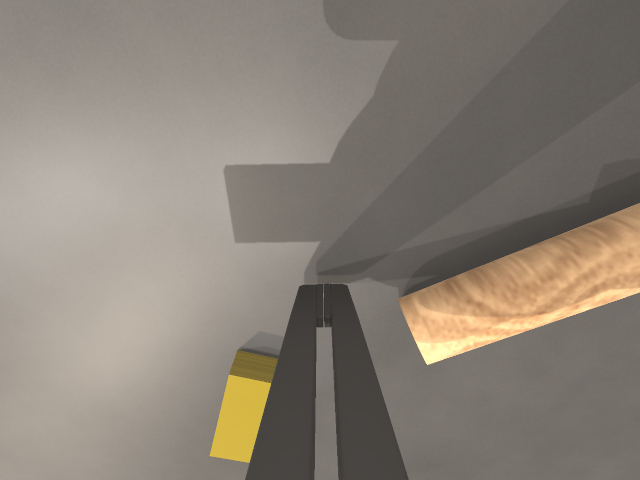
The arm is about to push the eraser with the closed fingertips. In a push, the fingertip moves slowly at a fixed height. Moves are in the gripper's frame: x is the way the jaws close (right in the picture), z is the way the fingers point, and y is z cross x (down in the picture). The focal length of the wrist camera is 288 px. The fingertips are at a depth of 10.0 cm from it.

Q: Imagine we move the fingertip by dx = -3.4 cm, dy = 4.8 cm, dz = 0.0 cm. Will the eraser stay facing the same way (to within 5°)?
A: No.

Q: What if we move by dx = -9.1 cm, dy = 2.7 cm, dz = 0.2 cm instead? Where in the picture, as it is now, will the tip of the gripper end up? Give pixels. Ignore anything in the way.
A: [95, 346]

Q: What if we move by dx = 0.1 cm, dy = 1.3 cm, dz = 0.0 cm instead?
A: [326, 317]
